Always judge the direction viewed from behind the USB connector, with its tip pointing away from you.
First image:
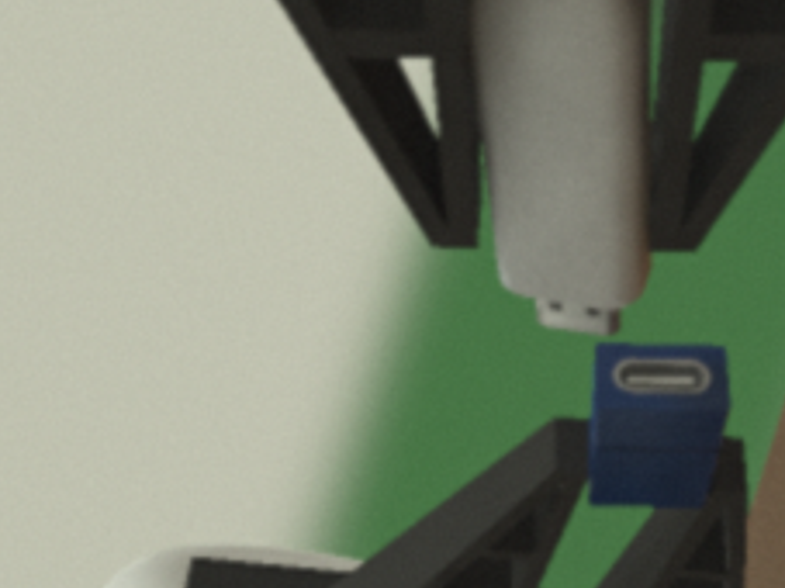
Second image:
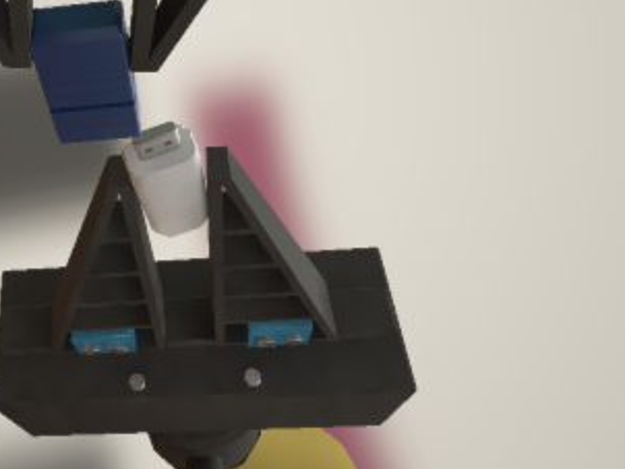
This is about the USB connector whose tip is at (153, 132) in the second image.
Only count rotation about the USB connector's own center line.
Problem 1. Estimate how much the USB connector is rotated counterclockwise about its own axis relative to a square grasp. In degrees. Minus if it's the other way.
-14.4
